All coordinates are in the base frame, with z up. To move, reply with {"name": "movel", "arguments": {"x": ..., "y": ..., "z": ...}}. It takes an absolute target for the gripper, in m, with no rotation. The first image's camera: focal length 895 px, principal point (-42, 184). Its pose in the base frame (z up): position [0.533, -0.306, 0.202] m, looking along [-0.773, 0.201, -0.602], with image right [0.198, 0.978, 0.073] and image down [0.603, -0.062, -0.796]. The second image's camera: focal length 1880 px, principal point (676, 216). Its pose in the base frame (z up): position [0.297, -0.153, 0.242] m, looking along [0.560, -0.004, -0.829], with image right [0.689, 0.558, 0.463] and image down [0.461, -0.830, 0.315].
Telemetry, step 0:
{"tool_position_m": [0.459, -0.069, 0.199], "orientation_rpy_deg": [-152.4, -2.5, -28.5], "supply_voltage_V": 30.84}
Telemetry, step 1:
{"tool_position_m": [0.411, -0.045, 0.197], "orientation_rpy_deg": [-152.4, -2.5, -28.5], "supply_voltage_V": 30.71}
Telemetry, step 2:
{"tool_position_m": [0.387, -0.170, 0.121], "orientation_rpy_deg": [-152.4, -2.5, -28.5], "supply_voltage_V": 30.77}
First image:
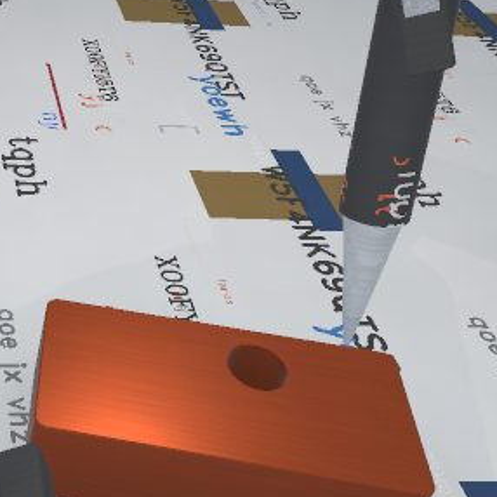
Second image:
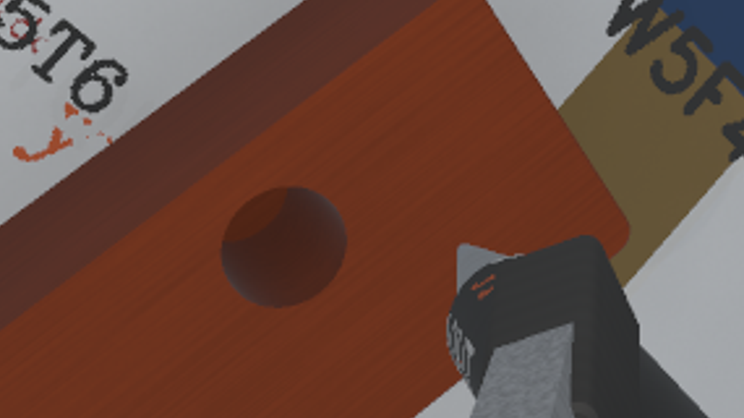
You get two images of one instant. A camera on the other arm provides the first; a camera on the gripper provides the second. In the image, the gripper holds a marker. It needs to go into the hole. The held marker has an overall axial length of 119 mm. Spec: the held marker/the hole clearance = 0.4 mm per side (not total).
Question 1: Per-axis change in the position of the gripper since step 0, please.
[-0.072, -0.101, -0.078]

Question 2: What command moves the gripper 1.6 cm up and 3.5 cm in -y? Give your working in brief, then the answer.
Now at [0.387, -0.170, 0.121]
Move by [0.000, -0.035, 0.016]
x: 0.387 + 0.000 = 0.387
y: -0.170 - 0.035 = -0.205
z: 0.121 + 0.016 = 0.137
Final answer: {"name": "movel", "arguments": {"x": 0.387, "y": -0.205, "z": 0.137}}

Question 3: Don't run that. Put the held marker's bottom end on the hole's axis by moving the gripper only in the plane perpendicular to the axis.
{"name": "movel", "arguments": {"x": 0.376, "y": -0.183, "z": 0.121}}
